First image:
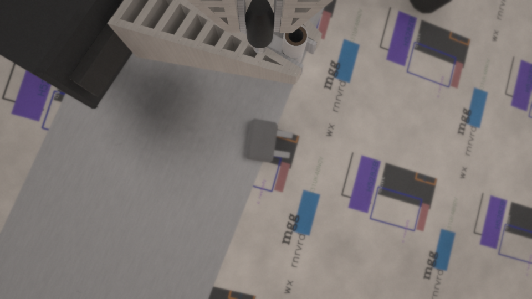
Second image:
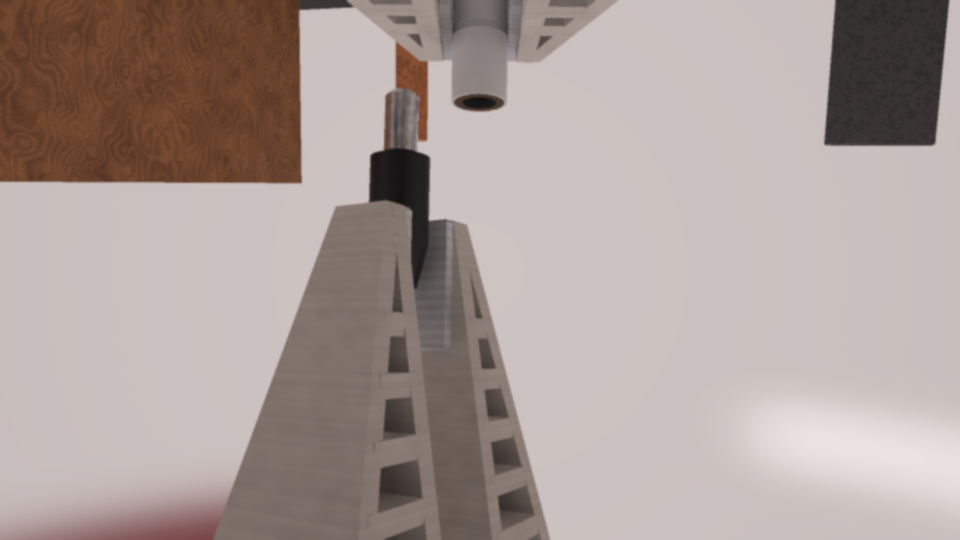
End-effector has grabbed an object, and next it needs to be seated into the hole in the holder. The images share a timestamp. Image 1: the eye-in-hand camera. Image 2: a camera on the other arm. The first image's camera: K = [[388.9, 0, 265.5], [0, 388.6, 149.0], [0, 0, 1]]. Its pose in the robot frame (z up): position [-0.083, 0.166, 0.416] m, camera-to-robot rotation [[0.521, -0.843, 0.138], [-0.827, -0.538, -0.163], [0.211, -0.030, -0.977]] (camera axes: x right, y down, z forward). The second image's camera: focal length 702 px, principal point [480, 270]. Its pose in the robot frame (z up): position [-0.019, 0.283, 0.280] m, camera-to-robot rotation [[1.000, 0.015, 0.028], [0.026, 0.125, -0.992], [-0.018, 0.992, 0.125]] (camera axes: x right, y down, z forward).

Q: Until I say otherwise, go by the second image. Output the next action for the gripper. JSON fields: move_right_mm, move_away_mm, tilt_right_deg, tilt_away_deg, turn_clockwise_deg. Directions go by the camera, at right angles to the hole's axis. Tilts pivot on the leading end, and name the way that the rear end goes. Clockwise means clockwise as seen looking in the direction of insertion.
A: {"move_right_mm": 13.2, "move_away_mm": 8.8, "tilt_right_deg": 0, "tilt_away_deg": 0, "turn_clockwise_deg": 0}
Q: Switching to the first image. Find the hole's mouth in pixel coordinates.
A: [295, 35]
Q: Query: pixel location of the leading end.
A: [259, 47]
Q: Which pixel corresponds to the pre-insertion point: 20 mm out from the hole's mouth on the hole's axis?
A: [301, 10]
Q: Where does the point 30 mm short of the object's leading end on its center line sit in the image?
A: [259, 9]
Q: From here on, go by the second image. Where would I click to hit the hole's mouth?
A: [479, 102]
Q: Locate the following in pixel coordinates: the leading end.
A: [402, 92]
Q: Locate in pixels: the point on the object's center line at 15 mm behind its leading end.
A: [399, 181]
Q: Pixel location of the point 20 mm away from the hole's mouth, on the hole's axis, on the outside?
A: [477, 213]
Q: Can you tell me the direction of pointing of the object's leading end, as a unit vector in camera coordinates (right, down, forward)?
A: [0.01, -0.99, 0.11]
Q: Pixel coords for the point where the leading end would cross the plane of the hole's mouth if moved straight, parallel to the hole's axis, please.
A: [402, 81]
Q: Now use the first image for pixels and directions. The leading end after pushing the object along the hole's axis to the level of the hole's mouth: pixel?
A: [259, 49]
